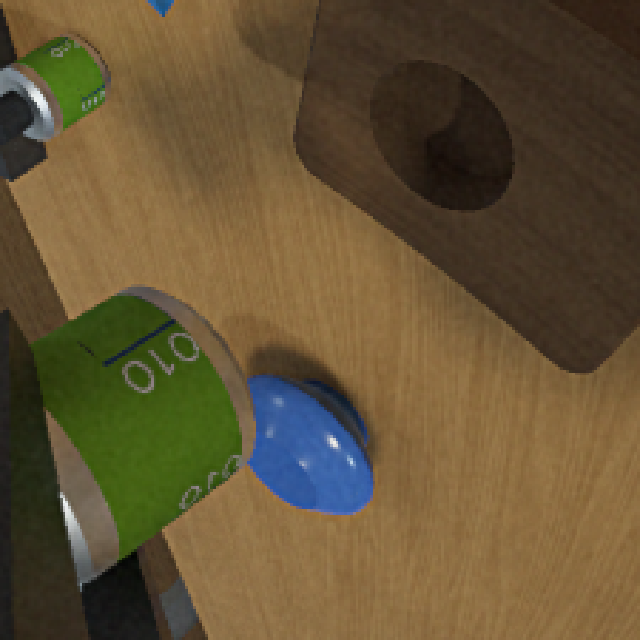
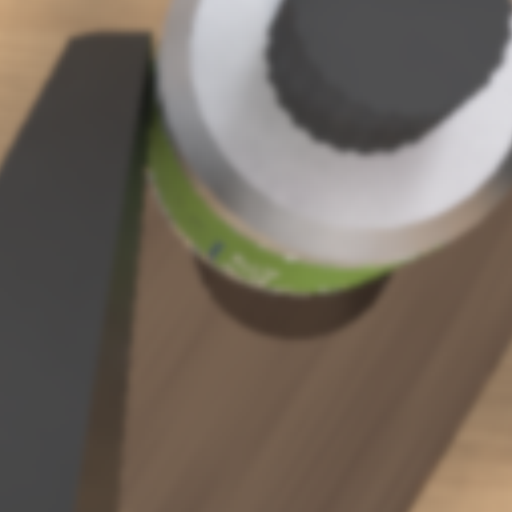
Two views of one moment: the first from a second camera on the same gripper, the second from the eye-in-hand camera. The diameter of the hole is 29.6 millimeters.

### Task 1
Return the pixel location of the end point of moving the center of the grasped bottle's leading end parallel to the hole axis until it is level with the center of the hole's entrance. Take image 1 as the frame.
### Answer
[439, 139]

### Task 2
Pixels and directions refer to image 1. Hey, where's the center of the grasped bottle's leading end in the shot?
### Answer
[189, 374]

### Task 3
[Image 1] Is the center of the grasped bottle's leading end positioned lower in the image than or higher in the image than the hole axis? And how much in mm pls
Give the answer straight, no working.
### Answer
0 mm

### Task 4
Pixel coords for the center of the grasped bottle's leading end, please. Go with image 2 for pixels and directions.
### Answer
[296, 144]

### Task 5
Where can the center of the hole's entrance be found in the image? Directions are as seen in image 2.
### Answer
[295, 238]

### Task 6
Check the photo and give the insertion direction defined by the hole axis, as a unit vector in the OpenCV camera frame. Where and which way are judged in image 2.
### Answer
[0.00, 0.35, 0.94]

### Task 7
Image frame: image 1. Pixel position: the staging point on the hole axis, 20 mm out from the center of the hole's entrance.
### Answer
[381, 194]

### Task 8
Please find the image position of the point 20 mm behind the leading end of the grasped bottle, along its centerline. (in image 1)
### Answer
[69, 455]

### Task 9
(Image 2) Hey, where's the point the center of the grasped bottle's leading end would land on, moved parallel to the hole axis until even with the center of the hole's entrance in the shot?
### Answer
[294, 238]

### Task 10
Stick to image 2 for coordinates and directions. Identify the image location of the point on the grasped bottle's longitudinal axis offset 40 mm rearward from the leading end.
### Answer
[400, 10]

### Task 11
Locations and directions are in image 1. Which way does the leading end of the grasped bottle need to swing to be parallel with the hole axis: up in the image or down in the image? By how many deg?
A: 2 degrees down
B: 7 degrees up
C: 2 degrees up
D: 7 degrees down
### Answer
B

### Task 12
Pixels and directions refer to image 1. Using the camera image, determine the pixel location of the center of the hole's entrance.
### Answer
[439, 138]

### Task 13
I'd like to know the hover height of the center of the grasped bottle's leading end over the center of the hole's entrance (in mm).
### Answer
66 mm
